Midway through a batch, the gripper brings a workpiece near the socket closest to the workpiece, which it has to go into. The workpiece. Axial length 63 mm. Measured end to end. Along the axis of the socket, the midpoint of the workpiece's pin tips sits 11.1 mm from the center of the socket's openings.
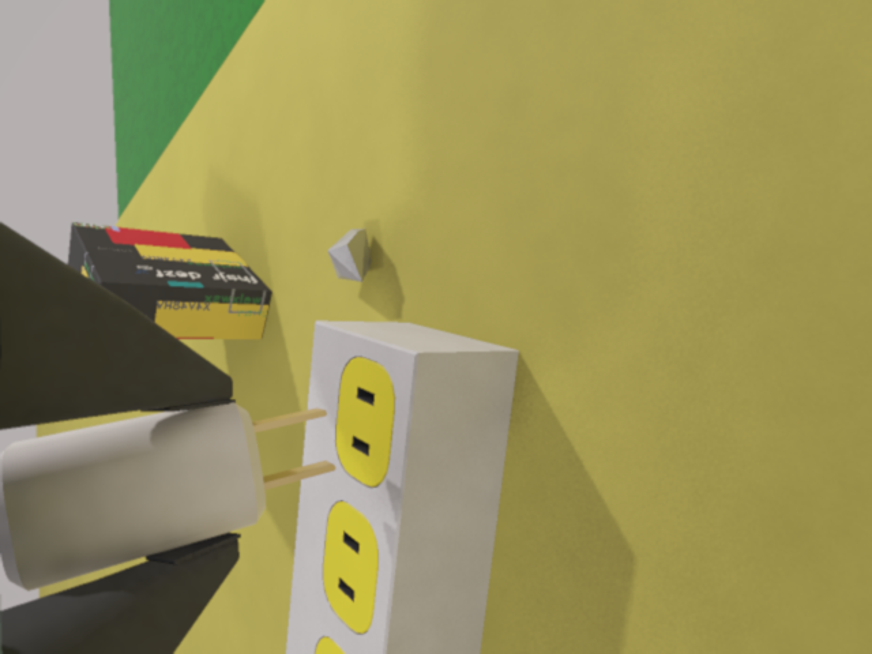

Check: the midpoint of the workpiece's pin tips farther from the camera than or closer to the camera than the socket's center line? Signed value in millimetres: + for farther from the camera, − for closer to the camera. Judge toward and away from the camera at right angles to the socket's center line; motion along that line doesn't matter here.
-1.3
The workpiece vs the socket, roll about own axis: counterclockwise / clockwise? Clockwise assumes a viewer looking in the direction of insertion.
Counterclockwise
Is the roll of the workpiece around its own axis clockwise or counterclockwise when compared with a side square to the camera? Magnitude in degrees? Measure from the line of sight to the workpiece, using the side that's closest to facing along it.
Clockwise, 11°
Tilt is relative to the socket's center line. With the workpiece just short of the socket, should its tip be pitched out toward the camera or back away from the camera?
Back away from the camera
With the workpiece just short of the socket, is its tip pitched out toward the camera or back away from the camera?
Out toward the camera
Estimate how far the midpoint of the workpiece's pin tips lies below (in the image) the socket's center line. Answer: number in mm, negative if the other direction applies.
3.1
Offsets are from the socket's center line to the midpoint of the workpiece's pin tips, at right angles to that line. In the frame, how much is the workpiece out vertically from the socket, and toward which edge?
3.1 mm, toward the bottom edge
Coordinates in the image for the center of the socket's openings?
(363, 421)
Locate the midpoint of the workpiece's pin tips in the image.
(327, 438)
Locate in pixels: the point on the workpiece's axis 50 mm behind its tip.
(83, 498)
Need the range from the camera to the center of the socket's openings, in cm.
15.2 cm
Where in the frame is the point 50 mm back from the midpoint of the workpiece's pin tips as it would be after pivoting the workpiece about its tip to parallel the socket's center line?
(84, 467)
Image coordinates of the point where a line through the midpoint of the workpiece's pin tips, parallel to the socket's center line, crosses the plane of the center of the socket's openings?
(367, 433)
